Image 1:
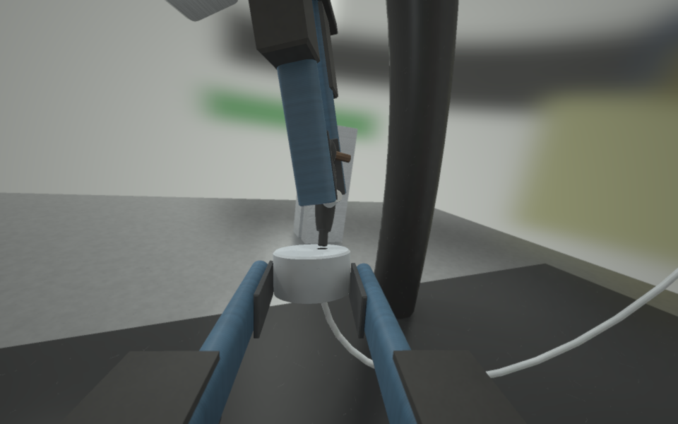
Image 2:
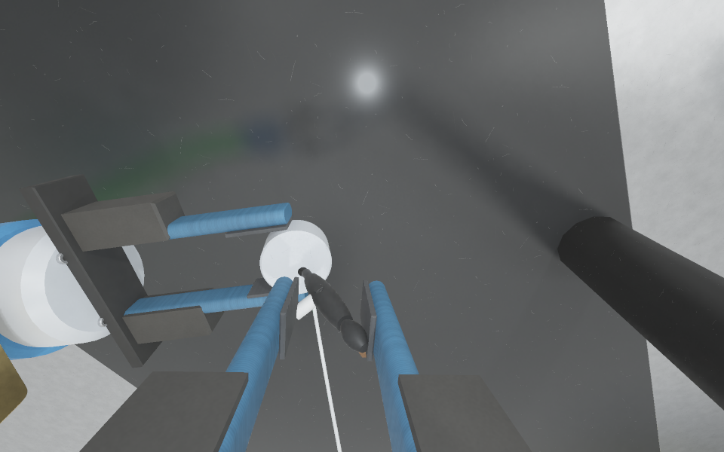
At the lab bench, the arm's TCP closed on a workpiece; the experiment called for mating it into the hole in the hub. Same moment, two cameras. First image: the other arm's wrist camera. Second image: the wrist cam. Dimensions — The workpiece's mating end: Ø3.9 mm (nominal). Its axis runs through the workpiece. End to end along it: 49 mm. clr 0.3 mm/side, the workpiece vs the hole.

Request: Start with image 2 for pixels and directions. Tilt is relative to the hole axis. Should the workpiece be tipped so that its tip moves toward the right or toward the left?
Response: Its tip should move toward the right.

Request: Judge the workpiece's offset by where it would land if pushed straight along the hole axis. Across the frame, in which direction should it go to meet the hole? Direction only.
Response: left

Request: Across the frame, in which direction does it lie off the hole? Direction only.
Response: right

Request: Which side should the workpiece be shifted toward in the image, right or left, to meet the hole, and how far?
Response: Left, 1.2 mm
